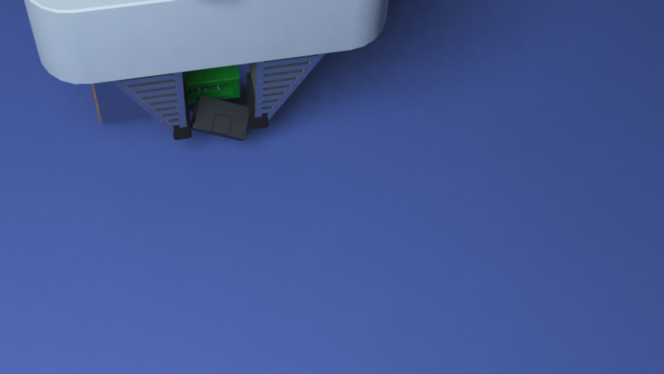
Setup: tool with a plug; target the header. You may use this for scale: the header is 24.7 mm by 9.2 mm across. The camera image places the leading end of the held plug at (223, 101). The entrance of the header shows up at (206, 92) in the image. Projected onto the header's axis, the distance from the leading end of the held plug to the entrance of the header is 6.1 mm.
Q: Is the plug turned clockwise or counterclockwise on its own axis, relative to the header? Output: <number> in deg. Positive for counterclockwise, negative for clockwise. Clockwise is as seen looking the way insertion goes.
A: -17
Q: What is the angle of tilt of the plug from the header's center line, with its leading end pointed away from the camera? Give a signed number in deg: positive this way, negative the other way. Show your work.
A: If it were straight, the plug would be seen about 57° from end-on
It's seen about 81° from end-on
Its tail end leans 81 - 57 = 24° away from the camera, so its leading end points towards the camera
Answer: -24
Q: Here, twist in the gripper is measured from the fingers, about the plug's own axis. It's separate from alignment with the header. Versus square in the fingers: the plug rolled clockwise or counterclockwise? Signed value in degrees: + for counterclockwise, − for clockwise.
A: -13
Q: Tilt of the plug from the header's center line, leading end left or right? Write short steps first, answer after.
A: Leading end at (223, 101)
10 mm back along its center line: (219, 123)
If it were straight, that would be at (226, 120)
The difference has a component of 7.8 px left
At about 2.2 px/mm, that's 7.8 / 2.2 = 3.5 mm
Its tail end leans asin(3.5 / 10) = 20° that way, so its leading end points right
Answer: Right
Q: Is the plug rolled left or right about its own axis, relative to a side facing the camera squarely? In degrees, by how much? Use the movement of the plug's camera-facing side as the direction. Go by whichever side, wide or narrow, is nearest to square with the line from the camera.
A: 13° right
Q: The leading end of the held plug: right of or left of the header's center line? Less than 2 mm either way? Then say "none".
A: Right
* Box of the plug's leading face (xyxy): [196, 94, 250, 108]
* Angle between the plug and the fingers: 114°
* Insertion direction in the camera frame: [-0.19, -0.86, 0.48]
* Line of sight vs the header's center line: 56°
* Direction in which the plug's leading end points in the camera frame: [0.18, -0.98, 0.10]
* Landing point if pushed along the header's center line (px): (221, 90)
